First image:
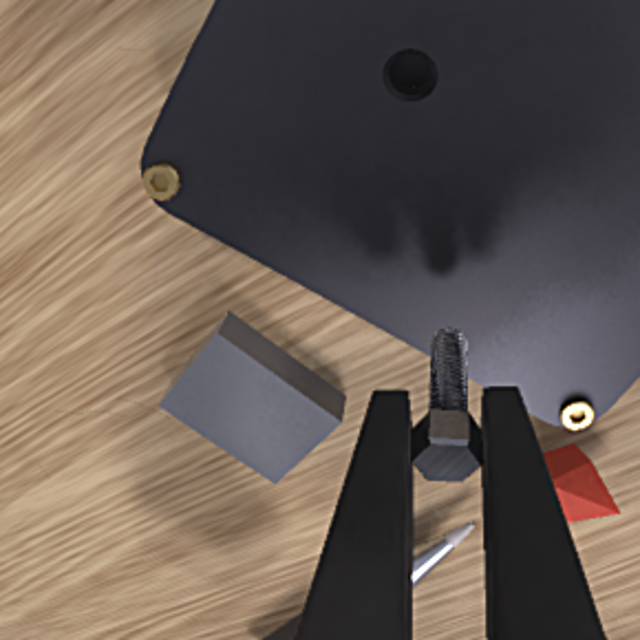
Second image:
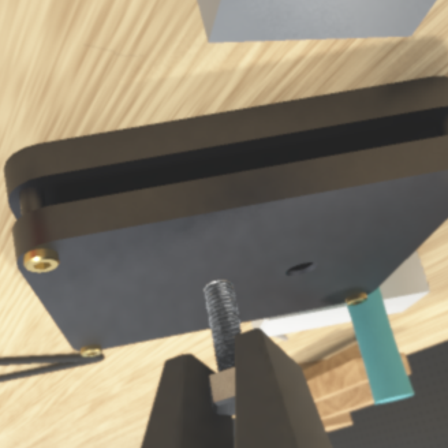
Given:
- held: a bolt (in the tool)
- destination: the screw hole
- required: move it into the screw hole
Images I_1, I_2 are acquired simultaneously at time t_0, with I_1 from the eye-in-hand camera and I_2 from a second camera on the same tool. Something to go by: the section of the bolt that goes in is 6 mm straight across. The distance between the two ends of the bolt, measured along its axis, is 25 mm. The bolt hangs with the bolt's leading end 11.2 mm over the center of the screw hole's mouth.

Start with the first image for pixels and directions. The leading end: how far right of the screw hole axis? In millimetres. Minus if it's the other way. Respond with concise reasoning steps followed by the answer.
Leading end at (449, 340), screw hole at (410, 75)
Gap along the axis ≈ 11.2 mm
Pushed straight in, it lands at (448, 308)
Its miss has a component of 33.9 px right
Scale that way ≈ 6.13 px/mm
Offset = 33.9 / 6.13 = 5.5 mm
Answer: 5.5
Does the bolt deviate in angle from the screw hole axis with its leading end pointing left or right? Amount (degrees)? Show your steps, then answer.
Leading end at (449, 340)
20 mm back along its center line: (447, 434)
If it were straight, that would be at (452, 413)
The difference has a component of 4.6 px left
At about 7.06 px/mm, that's 4.6 / 7.06 = 0.7 mm
Its rear end leans asin(0.7 / 20) = 2° that way, so its leading end points right
Answer: Right, 2°
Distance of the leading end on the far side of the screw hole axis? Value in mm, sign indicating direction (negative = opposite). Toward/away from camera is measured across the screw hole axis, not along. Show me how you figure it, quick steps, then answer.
The first image: leading end at (449, 340), screw hole at (410, 75)
The second image: leading end at (218, 286), screw hole at (301, 269)
Let g be the gap along the axis, d the offset away from the first image's camera, and s the offset to the right in the first image
s ≈ 5.5 mm
In the first image it looks 41.0 mm out along the axis: 0.17 g + 0.98 d - 0.14 s = 41.0
In the second image it looks -1.3 mm out along the axis: 0.95 g - 0.3 d + 0.09 s = -1.3
Solving: g = 11.0 mm, d = 40.7 mm
Answer: 40.7
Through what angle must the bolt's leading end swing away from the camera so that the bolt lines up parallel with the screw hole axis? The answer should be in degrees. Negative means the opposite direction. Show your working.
Leading end at (449, 340)
20 mm back along its center line: (447, 434)
If it were straight, that would be at (452, 413)
The difference has a component of 22.4 px away from the camera
At about 5.66 px/mm, that's 22.4 / 5.66 = 4.0 mm
Its rear end leans asin(4.0 / 20) = 12° that way, so its leading end points toward the camera
Answer: 12
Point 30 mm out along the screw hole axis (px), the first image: (405, 118)
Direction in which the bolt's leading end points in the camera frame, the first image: [0.09, -0.71, 0.70]
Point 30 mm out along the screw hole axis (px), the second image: (332, 380)
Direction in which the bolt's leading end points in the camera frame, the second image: [-0.11, -0.89, 0.43]
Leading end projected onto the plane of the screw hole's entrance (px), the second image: (206, 236)
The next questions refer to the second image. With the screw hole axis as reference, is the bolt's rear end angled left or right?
Left
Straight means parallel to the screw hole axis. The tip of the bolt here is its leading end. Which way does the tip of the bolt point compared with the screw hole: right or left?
Right
